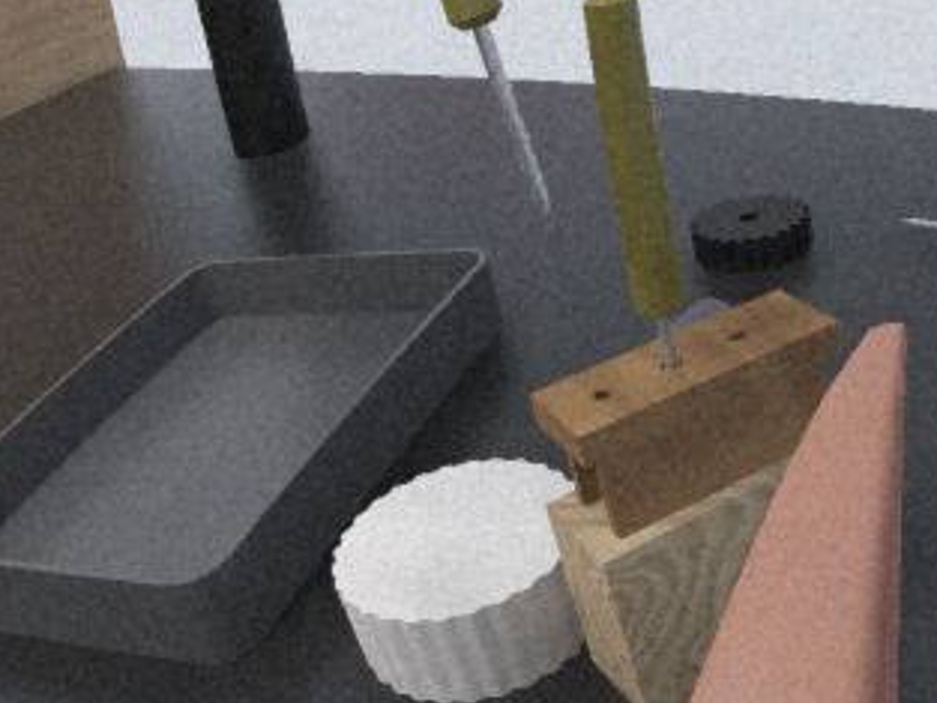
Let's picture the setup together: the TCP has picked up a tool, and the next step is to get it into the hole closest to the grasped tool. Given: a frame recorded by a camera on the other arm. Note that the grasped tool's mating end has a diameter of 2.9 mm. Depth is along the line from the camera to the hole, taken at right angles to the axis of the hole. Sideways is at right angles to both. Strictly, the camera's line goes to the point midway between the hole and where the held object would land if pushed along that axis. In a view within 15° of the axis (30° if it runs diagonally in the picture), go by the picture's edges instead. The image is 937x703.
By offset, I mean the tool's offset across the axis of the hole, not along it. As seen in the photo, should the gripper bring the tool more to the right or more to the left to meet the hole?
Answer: It should bring it more to the right.

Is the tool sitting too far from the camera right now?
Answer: No

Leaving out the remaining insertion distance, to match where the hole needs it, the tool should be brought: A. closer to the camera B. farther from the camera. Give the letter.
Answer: B

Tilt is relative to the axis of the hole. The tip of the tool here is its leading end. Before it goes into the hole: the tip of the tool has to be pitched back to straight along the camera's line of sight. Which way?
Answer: Away from the lens

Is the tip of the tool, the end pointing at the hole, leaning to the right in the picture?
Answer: Yes

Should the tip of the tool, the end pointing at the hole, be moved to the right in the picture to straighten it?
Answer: No

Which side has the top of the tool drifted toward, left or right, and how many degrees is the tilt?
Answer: Left, 9°
